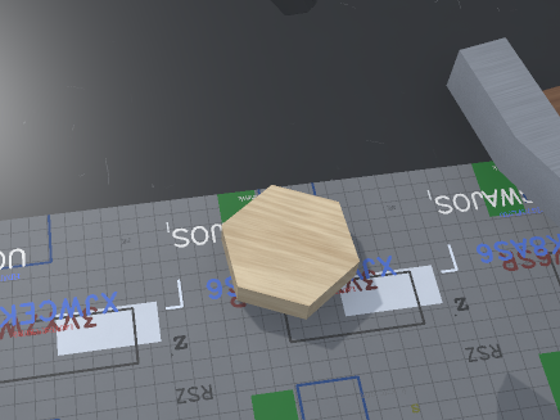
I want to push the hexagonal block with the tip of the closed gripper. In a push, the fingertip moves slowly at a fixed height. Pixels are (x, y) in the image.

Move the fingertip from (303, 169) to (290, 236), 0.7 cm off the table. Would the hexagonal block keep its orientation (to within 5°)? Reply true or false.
true

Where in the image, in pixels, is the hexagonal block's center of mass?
(288, 250)

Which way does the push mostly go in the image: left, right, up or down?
down
